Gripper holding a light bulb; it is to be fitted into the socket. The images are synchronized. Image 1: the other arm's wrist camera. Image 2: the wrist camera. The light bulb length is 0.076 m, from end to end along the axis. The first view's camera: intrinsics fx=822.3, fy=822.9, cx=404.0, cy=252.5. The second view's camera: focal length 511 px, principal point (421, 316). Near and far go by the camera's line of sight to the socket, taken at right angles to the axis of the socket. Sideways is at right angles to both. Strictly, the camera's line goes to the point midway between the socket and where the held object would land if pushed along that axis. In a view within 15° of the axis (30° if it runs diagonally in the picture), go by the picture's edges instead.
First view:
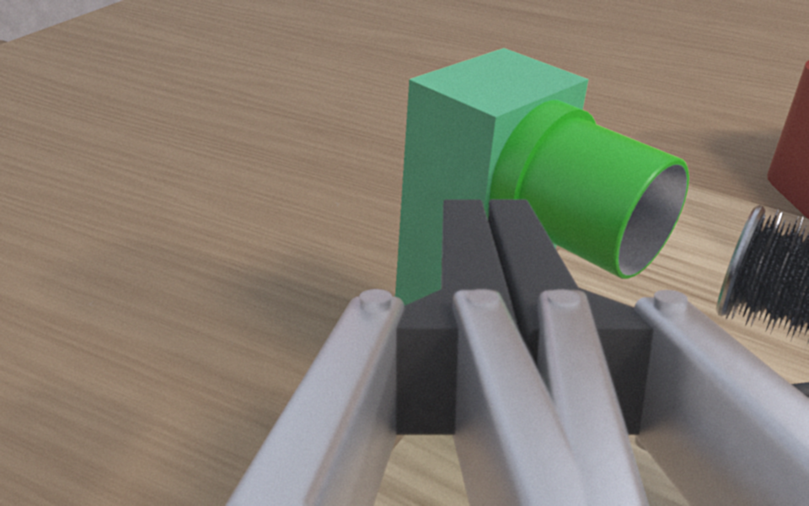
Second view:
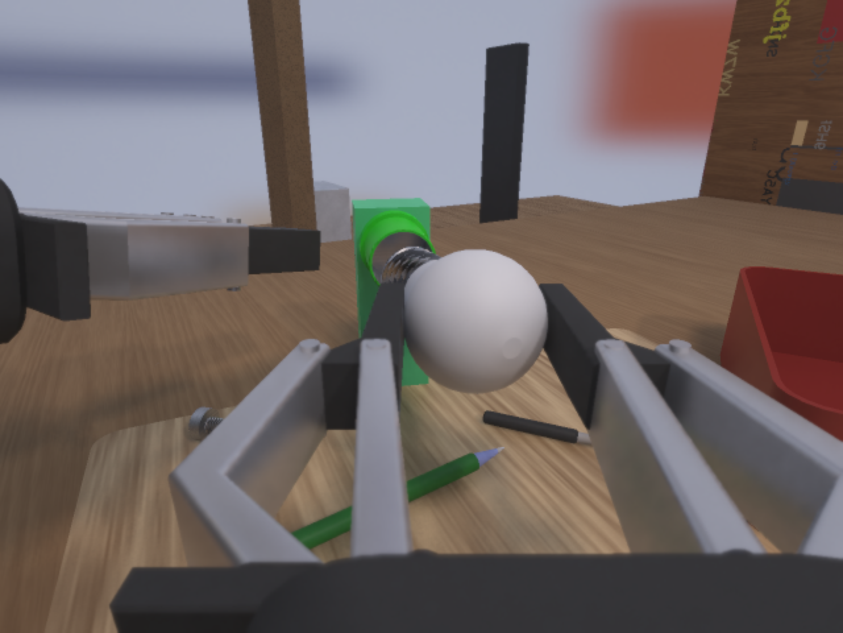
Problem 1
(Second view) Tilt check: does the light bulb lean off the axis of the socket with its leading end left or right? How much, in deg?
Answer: Left, 12 degrees
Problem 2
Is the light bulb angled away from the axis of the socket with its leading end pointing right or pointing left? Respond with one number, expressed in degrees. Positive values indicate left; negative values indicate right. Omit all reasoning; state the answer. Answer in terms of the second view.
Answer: 12
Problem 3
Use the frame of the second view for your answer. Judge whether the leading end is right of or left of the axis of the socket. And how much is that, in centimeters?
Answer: Left, 0.01 cm
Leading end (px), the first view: (735, 259)
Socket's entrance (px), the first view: (653, 220)
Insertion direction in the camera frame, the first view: [-0.71, -0.43, 0.56]
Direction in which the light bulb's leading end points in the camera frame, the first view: [-0.84, -0.32, 0.43]
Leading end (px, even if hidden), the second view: (410, 276)
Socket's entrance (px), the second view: (403, 263)
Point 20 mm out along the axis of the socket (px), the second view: (410, 276)
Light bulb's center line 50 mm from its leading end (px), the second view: (468, 317)
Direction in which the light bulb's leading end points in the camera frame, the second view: [-0.38, -0.32, 0.87]
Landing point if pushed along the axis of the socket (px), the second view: (403, 263)
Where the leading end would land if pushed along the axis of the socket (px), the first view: (653, 221)
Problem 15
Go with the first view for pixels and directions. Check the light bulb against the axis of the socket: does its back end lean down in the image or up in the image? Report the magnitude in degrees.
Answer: Up, 7 degrees
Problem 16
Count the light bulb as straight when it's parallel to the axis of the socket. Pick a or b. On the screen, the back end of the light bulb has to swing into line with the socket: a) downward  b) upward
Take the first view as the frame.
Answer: a
